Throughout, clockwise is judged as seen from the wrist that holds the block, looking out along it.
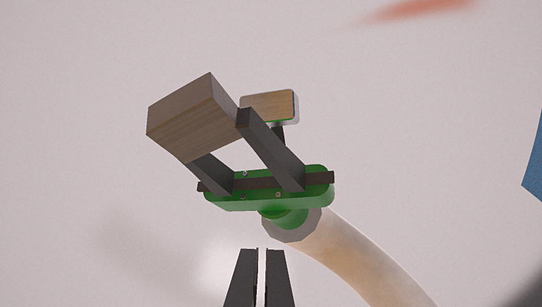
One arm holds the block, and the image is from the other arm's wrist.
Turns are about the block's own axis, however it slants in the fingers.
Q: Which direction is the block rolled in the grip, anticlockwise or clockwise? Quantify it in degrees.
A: 17° clockwise
